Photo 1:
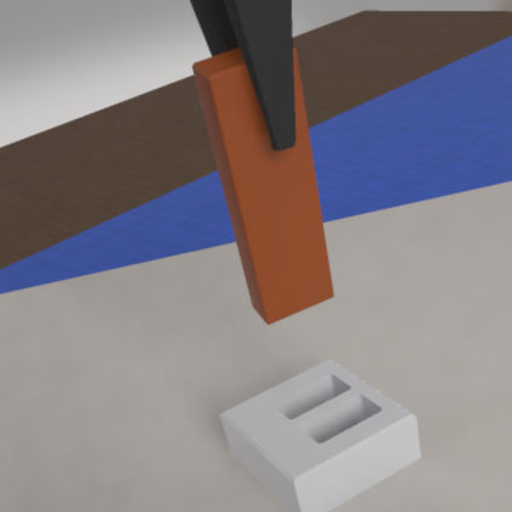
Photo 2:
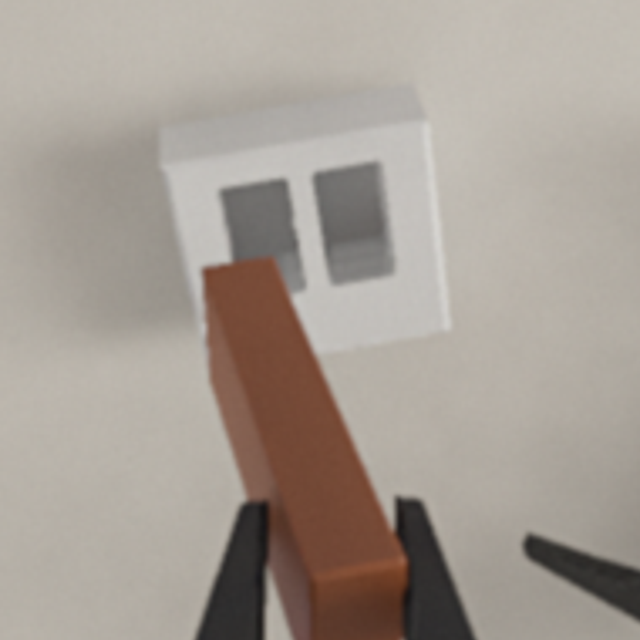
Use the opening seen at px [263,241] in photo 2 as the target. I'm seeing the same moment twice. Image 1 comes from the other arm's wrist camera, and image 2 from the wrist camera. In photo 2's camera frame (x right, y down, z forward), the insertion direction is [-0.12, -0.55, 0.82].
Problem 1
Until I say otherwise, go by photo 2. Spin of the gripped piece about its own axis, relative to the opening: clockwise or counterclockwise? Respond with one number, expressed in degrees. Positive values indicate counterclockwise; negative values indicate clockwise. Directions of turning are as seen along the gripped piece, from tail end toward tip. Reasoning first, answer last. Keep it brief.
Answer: Across its tip, its midline runs from (208, 324) to (271, 314)
Matched to the opening, that would run from (209, 327) to (271, 311)
So it's rolled about 7° clockwise
=> -7
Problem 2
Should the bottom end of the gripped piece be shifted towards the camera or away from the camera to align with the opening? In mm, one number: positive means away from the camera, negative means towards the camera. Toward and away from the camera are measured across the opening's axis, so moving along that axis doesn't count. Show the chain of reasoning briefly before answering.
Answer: Photo 2: tip at (240, 319), opening at (263, 241)
Photo 1: tip at (293, 303), opening at (311, 395)
Let g be the gap along the axis, d the offset away from photo 2's camera, and s the offset to the right in photo 2
s ≈ -5.4 mm
In photo 2 it looks 11.2 mm out along the axis: 0.48 g + 0.88 d + 0.02 s = 11.2
In photo 1 it looks 27.6 mm out along the axis: 0.83 g - 0.22 d - 0.51 s = 27.6
Solving: g = 29.1 mm, d = -3.0 mm
=> 3.0
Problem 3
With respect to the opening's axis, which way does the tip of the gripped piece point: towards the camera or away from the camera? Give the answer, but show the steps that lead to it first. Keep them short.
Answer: Tip at (240, 319)
50 mm back along its center line: (319, 533)
If it were straight, that would be at (265, 528)
The difference has a component of 15.0 px away from the camera
At about 6.08 px/mm, that's 15.0 / 6.08 = 2.5 mm
Its tail end leans asin(2.5 / 50) = 3° that way, so its tip points towards the camera
=> towards
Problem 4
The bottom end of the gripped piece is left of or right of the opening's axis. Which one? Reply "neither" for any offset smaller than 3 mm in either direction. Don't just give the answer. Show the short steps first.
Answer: Tip at (240, 319), opening at (263, 241)
Gap along the axis ≈ 29.0 mm
Pushed straight in, it lands at (229, 230)
Its miss has a component of 31.6 px left
Scale that way ≈ 5.82 px/mm
Offset = 31.6 / 5.82 = 5.4 mm
=> left
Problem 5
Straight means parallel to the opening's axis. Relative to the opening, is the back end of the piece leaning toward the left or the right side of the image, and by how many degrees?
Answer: Toward the right side, 8 degrees
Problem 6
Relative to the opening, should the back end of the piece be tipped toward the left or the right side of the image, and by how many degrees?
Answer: Toward the left side, 8 degrees
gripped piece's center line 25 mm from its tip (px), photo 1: (278, 226)
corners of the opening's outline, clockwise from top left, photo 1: (270, 403), (330, 372), (352, 388), (290, 420)
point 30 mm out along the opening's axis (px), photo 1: (293, 310)
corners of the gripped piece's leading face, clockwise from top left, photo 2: (204, 267), (269, 258), (273, 368), (212, 377)
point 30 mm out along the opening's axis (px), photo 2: (277, 333)
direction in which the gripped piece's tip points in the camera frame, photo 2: [-0.26, -0.57, 0.78]
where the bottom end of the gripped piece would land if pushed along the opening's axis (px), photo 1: (311, 384)
